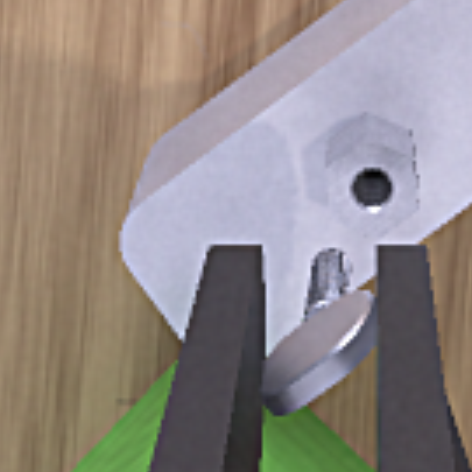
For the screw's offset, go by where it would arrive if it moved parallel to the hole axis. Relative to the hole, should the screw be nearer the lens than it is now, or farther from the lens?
Nearer
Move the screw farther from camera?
No
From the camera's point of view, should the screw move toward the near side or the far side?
Toward the near side.
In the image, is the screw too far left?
Yes
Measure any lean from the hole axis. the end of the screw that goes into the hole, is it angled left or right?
right
